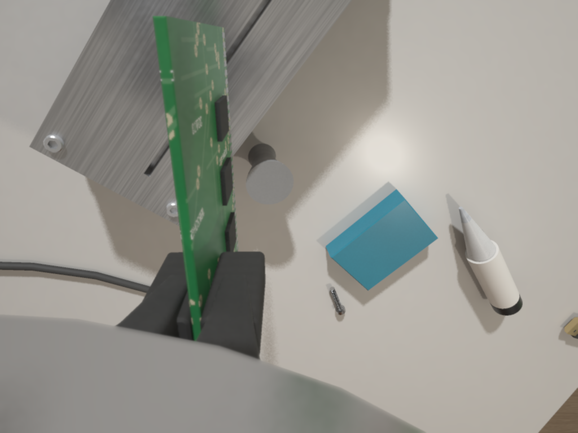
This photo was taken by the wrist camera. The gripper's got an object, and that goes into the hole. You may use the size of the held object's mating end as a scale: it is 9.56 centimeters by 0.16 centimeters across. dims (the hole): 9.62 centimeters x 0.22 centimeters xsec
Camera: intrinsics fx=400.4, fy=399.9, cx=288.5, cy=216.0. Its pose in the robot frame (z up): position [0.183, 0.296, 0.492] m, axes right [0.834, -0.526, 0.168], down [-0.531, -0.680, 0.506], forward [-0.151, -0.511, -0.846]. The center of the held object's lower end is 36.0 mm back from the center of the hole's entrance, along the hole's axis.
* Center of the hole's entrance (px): (227, 58)
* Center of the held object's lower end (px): (233, 217)
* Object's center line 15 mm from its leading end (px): (226, 242)
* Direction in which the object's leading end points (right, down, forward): [-0.01, -0.40, 0.91]
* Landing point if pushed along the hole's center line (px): (228, 166)
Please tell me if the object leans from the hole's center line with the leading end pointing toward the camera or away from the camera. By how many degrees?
Away, 8°
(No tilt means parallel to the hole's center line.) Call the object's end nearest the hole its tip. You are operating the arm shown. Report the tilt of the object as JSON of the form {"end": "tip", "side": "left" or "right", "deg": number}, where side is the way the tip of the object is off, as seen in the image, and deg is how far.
{"end": "tip", "side": "right", "deg": 9}
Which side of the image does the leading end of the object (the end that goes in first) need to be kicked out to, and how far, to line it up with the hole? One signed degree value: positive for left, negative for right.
9°
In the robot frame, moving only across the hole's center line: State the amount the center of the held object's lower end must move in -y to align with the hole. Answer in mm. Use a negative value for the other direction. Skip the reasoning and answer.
-29
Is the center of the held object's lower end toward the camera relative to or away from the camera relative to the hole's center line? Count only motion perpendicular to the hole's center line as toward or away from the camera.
Away
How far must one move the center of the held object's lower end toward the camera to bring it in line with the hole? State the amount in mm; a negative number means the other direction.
+36
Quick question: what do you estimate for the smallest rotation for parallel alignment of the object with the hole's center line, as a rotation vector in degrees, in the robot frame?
[11, 4, 0]
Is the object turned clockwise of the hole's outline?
No.
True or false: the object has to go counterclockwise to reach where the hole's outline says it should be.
False.
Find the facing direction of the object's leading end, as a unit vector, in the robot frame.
[0.07, -0.19, -0.98]
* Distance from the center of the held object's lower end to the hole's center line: 36 mm
